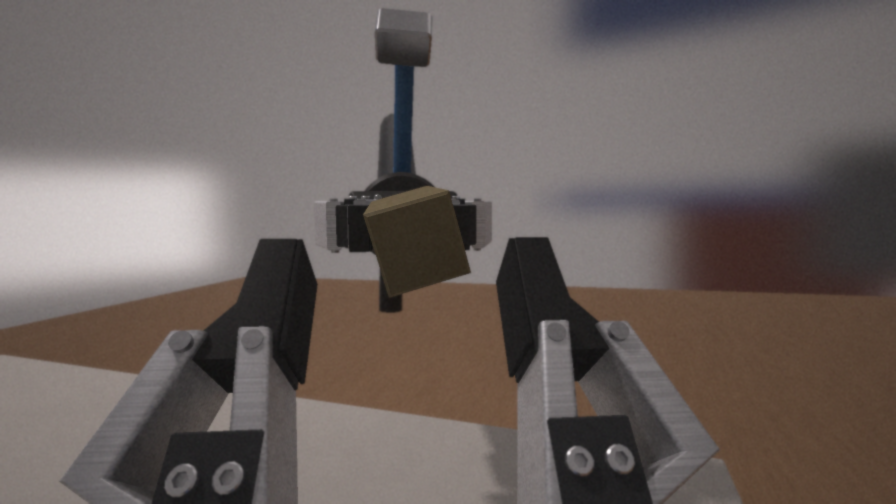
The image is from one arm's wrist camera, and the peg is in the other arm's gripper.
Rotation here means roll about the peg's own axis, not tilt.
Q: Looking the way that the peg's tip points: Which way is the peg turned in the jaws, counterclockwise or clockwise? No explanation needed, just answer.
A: Clockwise
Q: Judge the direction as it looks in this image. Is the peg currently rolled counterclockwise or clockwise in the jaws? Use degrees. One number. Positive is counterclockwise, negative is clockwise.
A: 16
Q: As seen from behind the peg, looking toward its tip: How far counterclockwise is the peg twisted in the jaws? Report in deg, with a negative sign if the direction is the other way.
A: -16
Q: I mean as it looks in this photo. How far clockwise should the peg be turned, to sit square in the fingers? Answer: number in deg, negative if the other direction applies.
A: 16
